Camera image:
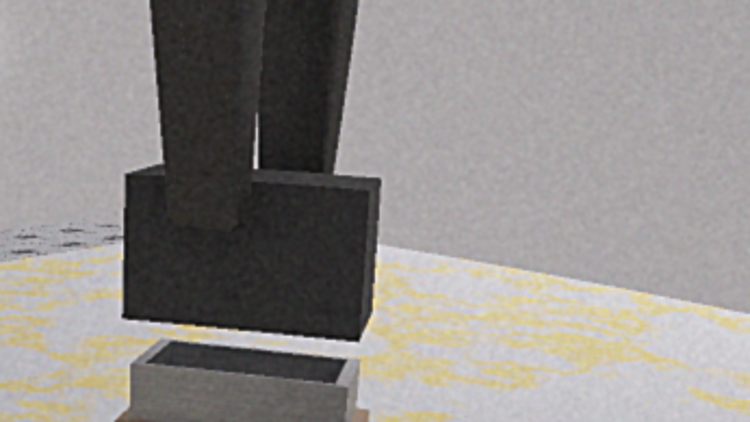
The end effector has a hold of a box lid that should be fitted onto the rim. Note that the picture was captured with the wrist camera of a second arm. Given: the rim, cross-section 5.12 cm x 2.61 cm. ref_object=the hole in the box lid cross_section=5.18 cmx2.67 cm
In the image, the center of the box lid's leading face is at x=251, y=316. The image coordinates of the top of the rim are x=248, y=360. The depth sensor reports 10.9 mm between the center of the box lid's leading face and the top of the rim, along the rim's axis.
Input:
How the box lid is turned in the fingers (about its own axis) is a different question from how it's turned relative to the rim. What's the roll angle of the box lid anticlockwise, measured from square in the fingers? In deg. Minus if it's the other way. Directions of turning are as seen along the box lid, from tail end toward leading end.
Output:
17
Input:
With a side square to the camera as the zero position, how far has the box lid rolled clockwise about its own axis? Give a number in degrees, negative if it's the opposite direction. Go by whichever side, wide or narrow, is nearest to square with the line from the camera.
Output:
11
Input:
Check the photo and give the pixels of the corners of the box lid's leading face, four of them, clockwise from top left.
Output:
x=121, y=319, x=157, y=294, x=372, y=315, x=359, y=343
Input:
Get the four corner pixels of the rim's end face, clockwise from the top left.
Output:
x=130, y=363, x=161, y=338, x=360, y=358, x=348, y=387
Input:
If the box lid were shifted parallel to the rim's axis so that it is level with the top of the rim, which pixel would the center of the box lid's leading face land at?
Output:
x=248, y=360
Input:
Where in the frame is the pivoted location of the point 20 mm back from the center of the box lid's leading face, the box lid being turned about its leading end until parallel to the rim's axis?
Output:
x=255, y=233
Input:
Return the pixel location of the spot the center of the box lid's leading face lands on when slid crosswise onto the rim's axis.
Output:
x=251, y=316
